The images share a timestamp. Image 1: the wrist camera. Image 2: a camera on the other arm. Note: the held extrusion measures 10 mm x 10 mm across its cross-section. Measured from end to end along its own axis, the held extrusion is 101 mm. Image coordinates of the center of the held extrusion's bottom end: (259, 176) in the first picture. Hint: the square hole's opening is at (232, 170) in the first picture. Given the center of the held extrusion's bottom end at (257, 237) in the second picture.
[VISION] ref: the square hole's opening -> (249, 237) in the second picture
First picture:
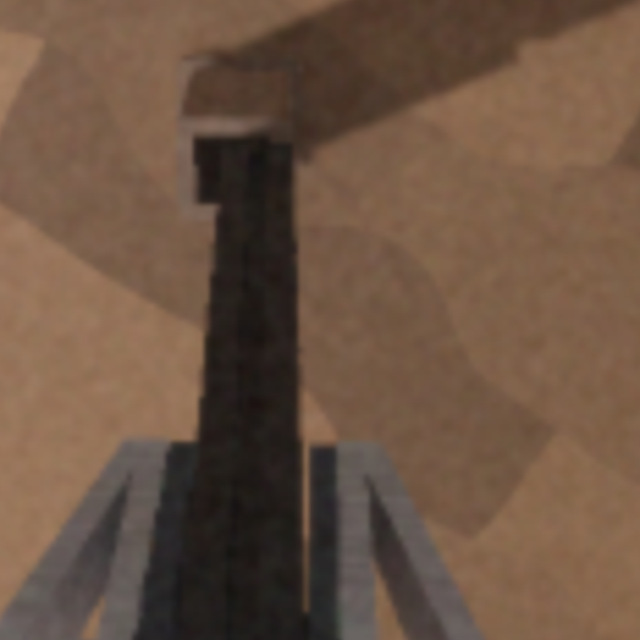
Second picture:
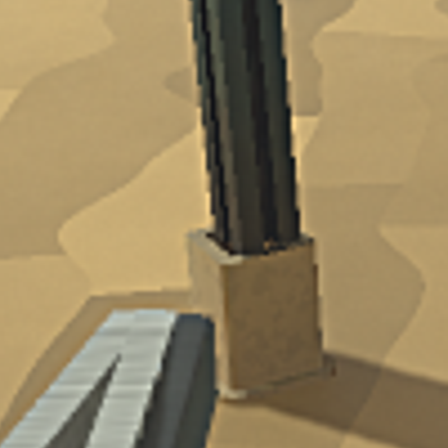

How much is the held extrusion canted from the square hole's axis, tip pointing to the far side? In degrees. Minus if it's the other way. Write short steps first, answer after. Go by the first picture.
If it were straight, the held extrusion would be seen about 23° from end-on
It's seen about 25° from end-on
Its tail end leans 25 - 23 = 2° to the far side, so its tip points to the near side
=> -2
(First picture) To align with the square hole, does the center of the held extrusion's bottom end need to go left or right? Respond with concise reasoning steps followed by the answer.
Tip at (259, 176), square hole at (232, 170)
Gap along the axis ≈ 1.5 mm
Pushed straight in, it lands at (259, 172)
Its miss has a component of 27.9 px right
Scale that way ≈ 6.97 px/mm
Offset = 27.9 / 6.97 = 4.0 mm
=> Left
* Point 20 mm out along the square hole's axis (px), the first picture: (223, 229)
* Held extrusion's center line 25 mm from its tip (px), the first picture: (257, 259)
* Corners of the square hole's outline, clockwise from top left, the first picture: (193, 134), (269, 135), (269, 204), (195, 203)
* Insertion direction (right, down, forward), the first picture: [0.01, -0.44, 0.90]
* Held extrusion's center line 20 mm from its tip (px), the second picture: (245, 115)
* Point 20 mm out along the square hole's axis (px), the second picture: (240, 115)
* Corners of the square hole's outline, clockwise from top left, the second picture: (204, 234), (267, 219), (296, 240), (231, 256)
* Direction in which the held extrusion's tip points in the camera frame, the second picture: [0.04, 0.95, 0.32]
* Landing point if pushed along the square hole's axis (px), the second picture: (258, 246)
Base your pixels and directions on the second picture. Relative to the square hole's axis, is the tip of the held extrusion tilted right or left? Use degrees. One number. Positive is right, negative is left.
1
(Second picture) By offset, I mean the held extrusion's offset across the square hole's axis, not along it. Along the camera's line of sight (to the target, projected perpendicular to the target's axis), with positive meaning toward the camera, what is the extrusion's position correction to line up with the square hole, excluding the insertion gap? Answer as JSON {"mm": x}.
{"mm": -3.8}
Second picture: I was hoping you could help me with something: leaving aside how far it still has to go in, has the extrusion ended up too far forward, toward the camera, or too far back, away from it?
forward
